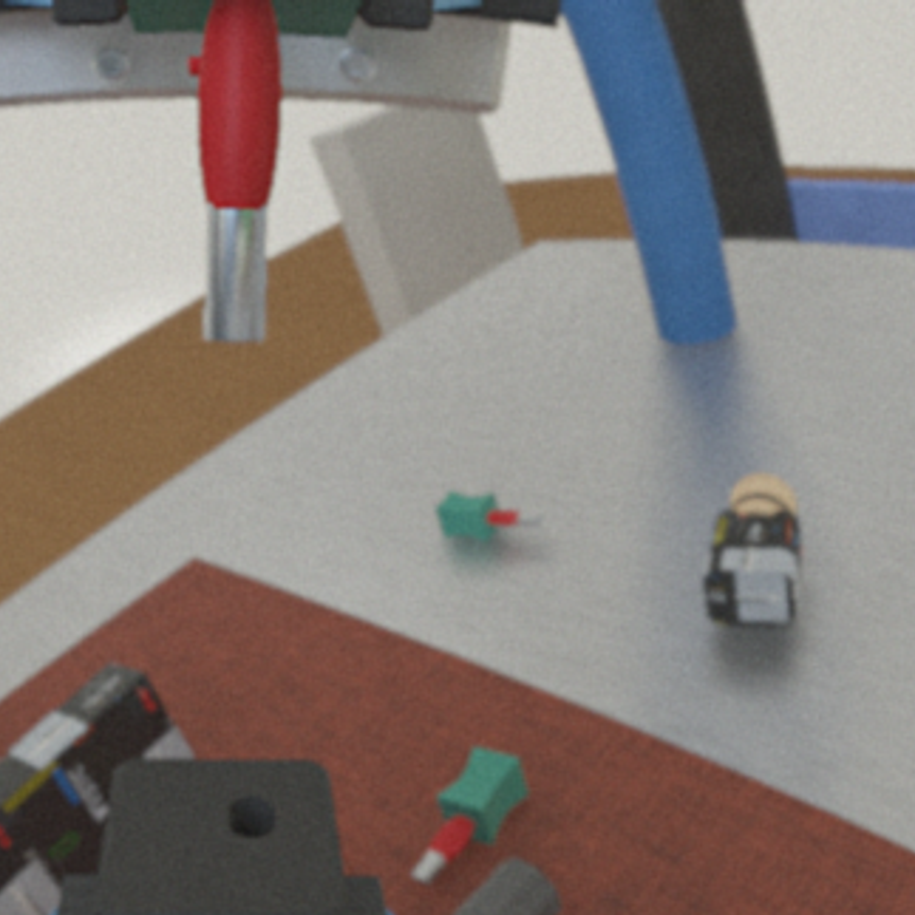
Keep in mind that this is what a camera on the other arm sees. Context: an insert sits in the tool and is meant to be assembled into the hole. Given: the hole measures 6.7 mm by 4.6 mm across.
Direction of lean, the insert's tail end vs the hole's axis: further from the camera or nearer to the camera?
further
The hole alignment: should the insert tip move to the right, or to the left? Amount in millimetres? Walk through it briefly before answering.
Tip at (233, 339), hole at (251, 816)
Gap along the axis ≈ 46.3 mm
Pushed straight in, it lands at (229, 834)
Its miss has a component of 21.7 px to the left
Scale that way ≈ 10.33 px/mm
Offset = 21.7 / 10.33 = 2.1 mm
Answer: 2.1 mm right
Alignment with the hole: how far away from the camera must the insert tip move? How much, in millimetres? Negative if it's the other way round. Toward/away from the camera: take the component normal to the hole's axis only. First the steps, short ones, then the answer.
Tip at (233, 339), hole at (251, 816)
Gap along the axis ≈ 46.3 mm
Pushed straight in, it lands at (229, 834)
Its miss has a component of 17.7 px nearer to the camera
Scale that way ≈ 6.49 px/mm
Offset = 17.7 / 6.49 = 2.7 mm
Answer: +2.7
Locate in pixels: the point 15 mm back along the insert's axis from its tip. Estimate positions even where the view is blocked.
(238, 140)
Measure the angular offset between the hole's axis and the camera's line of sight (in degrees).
52
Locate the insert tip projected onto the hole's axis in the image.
(262, 333)
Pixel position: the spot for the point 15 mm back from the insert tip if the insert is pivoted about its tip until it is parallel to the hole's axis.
(235, 138)
